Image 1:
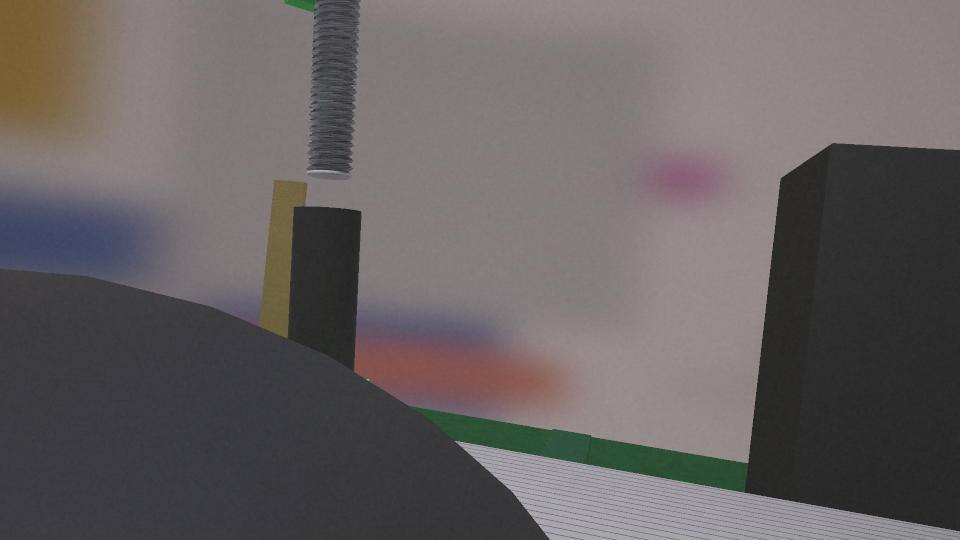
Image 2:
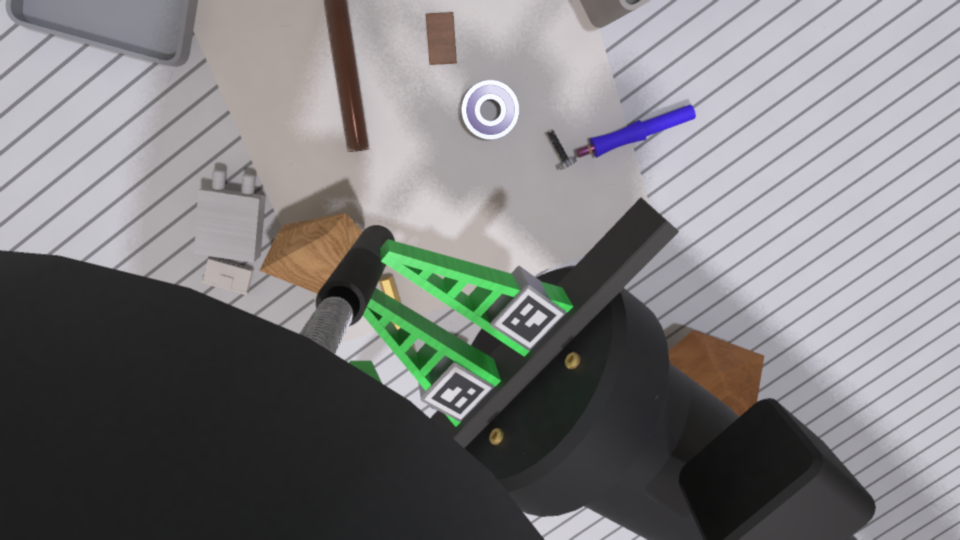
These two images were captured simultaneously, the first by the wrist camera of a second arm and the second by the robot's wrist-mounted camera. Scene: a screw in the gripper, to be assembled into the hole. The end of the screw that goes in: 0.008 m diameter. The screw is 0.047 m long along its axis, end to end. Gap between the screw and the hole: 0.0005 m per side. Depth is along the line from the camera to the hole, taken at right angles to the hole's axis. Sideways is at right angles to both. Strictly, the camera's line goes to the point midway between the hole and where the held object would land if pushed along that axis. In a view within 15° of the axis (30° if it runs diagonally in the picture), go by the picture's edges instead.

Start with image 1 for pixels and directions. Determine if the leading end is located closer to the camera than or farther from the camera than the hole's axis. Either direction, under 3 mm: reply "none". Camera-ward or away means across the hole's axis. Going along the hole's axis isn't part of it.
none
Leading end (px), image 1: [329, 177]
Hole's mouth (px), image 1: [328, 209]
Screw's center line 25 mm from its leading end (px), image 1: [336, 32]
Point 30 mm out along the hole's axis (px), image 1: [336, 36]
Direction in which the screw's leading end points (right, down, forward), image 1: [-0.05, 1.00, 0.01]
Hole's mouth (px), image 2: [340, 304]
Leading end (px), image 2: [335, 313]
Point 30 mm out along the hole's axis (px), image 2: [307, 359]
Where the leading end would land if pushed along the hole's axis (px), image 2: [340, 304]
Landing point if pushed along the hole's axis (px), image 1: [328, 209]
